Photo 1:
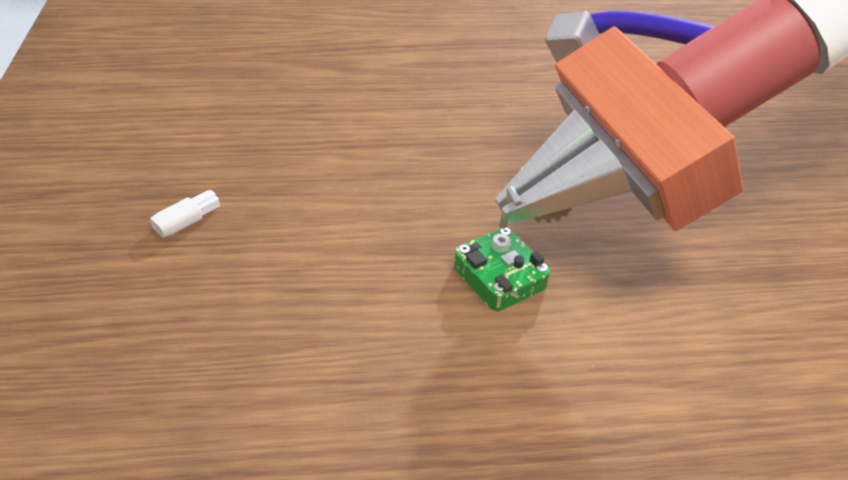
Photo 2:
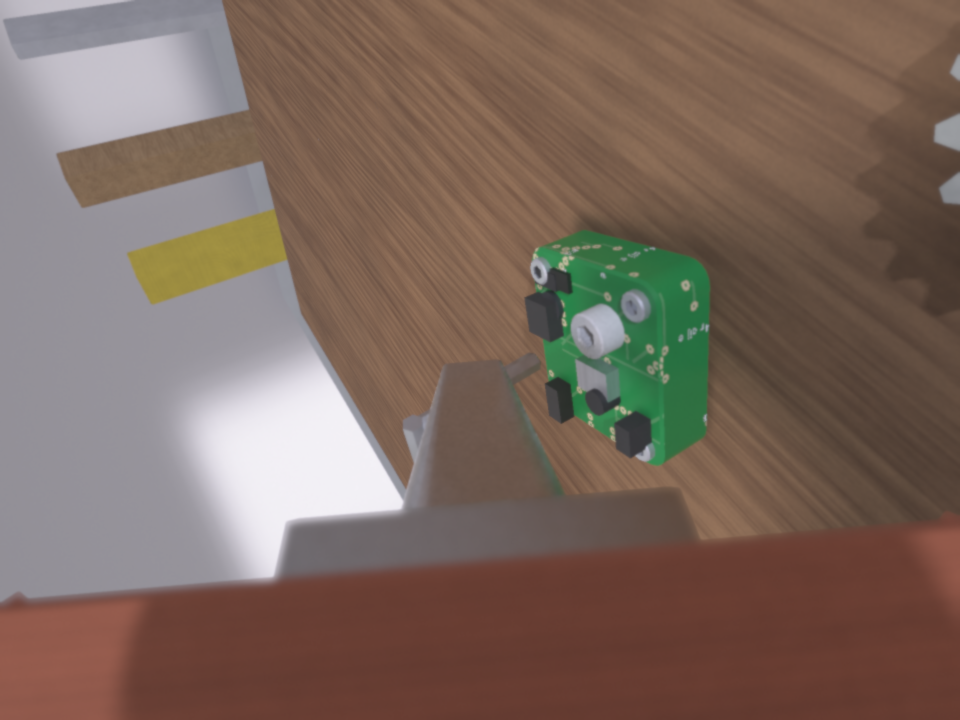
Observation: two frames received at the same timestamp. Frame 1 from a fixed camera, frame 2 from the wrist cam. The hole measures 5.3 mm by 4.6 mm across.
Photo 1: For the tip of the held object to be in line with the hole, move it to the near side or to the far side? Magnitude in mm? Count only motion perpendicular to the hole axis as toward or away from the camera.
far side, 2 mm
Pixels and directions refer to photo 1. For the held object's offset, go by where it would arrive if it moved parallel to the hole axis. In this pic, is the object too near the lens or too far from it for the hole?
Too near
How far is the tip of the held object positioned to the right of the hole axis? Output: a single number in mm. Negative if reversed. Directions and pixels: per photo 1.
-1
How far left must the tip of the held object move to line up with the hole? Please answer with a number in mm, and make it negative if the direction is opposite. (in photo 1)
-1
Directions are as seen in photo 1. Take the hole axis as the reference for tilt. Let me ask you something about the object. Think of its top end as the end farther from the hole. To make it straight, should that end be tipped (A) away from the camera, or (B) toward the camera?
A
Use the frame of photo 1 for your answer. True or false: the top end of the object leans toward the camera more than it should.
True
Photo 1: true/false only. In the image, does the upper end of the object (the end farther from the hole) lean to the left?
false
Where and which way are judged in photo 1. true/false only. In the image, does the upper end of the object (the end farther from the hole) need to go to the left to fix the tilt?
true
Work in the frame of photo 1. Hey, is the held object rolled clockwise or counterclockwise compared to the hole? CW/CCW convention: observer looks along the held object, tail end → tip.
clockwise
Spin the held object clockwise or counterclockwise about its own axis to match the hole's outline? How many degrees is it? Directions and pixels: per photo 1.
counterclockwise, 13 degrees
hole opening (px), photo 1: (501, 239)
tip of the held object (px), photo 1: (502, 227)
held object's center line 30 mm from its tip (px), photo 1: (511, 191)
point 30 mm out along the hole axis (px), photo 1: (507, 202)
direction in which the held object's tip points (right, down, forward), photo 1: [-0.08, 0.66, 0.74]
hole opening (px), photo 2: (585, 337)
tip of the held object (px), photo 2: (535, 360)
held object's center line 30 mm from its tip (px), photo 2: (415, 429)
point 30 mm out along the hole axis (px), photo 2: (469, 393)
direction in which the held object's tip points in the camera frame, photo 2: [0.82, -0.46, 0.34]
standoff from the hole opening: 12 mm
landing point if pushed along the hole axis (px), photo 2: (579, 338)
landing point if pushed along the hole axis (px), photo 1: (500, 241)
